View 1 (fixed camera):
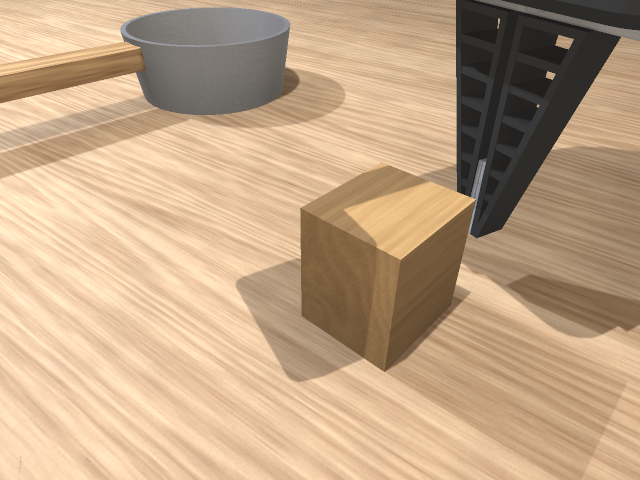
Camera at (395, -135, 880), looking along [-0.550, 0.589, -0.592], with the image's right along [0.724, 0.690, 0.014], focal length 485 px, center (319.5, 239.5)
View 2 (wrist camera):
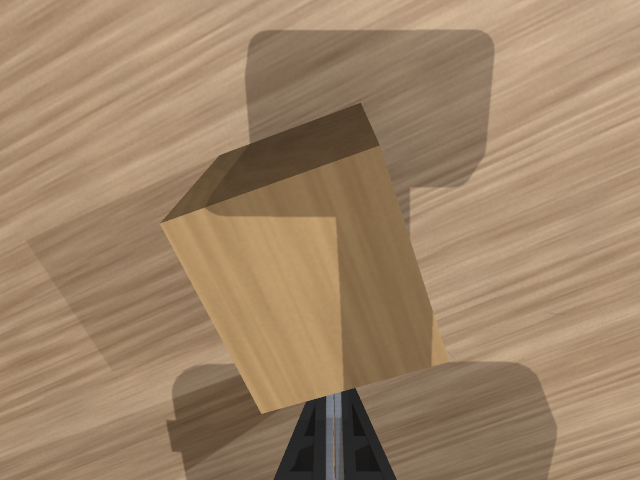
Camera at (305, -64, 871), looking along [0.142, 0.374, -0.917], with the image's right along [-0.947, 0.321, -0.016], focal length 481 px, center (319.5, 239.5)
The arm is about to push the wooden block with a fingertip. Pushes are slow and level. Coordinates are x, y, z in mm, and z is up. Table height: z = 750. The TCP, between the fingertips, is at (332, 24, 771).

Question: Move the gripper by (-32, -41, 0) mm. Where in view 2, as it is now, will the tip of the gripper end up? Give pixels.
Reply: (412, 237)

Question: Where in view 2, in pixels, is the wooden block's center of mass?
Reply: (316, 242)

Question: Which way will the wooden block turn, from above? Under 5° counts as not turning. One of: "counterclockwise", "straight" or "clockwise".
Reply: counterclockwise

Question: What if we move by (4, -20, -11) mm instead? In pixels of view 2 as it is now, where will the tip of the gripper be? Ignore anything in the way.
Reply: (295, 326)
